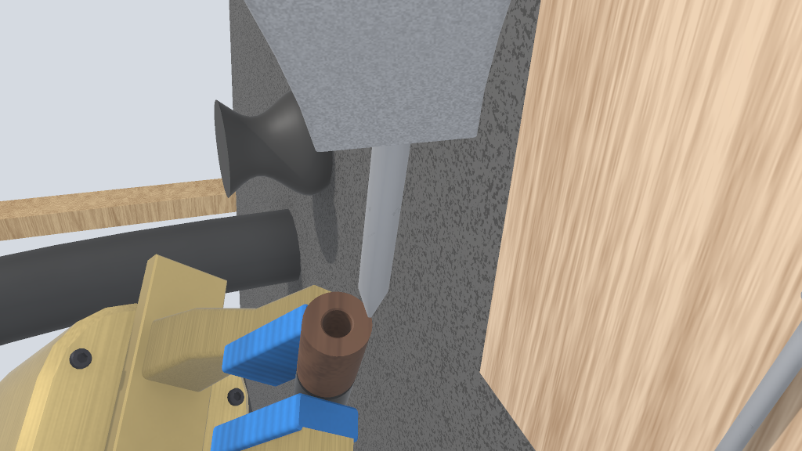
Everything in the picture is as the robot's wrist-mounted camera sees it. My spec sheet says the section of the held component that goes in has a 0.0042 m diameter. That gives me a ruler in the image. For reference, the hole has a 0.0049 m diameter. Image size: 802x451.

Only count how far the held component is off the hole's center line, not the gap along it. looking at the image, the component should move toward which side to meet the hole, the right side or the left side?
the left side
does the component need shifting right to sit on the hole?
no
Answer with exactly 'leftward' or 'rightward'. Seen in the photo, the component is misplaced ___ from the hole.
rightward
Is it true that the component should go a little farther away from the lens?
Yes
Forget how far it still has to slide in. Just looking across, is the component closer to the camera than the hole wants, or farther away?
closer
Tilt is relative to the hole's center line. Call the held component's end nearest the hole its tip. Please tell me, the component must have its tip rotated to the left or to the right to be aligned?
To the left.
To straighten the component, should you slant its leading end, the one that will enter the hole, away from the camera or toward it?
away
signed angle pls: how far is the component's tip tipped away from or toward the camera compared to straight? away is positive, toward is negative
-12°
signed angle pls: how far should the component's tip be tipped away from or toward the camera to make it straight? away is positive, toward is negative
+12°
